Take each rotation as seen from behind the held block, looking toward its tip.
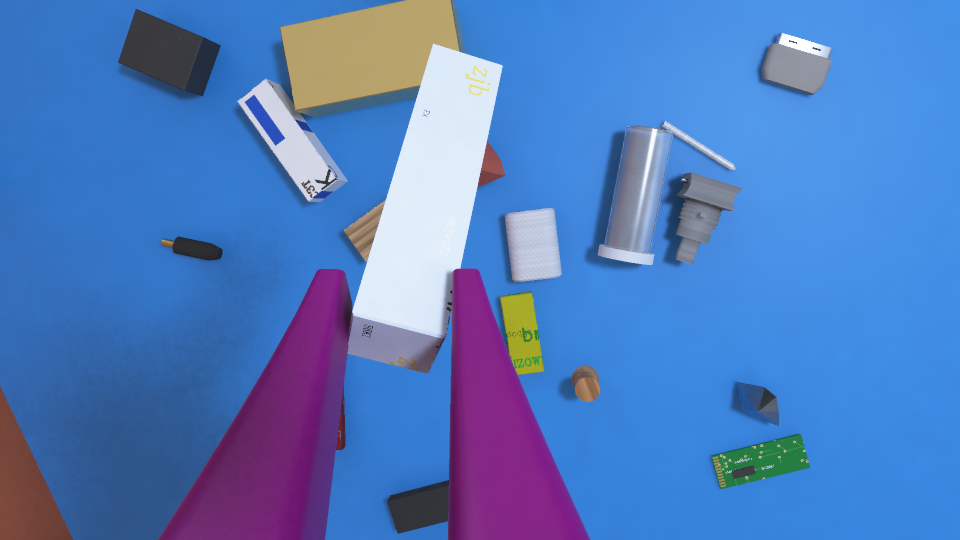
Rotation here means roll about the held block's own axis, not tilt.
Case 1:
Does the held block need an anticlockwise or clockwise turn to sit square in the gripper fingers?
Anticlockwise

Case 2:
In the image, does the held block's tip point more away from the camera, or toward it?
Away
